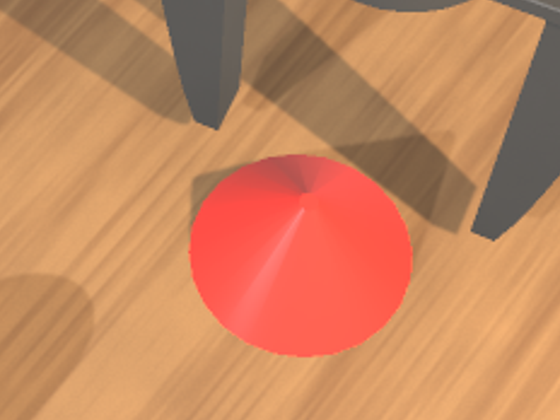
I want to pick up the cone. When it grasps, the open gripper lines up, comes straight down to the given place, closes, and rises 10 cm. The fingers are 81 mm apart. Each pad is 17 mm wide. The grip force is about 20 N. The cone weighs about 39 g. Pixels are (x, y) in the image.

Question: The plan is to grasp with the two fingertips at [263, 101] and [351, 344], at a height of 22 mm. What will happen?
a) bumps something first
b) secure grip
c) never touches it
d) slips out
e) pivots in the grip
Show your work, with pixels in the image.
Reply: Way in: clear.
The fingers overlap it by 12 mm from their tips.
They meet a corner or a slope.
That's too steep for friction to hold.
Answer: d
